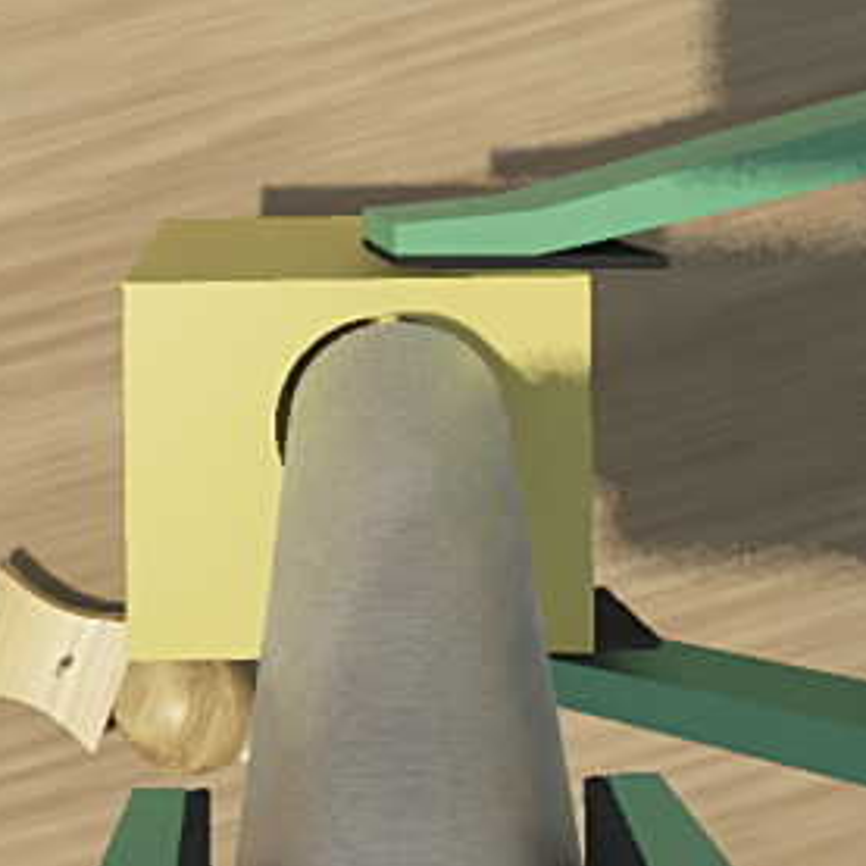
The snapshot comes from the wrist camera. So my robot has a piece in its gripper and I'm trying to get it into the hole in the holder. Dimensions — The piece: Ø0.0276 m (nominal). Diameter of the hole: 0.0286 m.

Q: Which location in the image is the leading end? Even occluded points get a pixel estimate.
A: [398, 418]
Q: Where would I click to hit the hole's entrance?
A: [384, 425]
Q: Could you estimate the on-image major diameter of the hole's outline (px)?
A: 219 px
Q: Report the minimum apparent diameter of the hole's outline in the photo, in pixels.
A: 216 px
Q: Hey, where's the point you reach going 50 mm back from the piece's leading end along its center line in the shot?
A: [402, 619]
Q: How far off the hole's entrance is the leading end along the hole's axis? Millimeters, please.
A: Unclear when looking along the axis: probably 0 to 21 mm. A side view would help.
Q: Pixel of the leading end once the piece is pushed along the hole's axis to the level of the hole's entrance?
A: [395, 411]
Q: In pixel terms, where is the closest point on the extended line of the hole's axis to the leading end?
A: [386, 433]
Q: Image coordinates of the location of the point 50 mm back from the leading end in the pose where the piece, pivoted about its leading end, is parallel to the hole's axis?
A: [432, 522]
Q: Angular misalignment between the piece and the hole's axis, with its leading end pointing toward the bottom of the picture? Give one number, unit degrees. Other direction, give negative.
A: -11.6
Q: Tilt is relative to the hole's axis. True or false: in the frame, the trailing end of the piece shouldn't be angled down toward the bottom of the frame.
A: True
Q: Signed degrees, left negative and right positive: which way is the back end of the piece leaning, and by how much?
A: -3.3°
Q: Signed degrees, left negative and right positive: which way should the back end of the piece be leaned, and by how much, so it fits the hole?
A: +3.3°
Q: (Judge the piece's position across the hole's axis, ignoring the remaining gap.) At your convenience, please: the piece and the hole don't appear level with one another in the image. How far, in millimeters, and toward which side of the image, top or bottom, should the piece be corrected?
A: Toward the bottom, 1.8 mm
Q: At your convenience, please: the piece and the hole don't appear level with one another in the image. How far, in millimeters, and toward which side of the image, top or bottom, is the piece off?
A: Toward the top, 1.8 mm
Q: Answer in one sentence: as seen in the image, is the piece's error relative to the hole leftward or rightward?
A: Its error is rightward.
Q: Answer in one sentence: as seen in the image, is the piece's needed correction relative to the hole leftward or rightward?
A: Its needed correction is leftward.
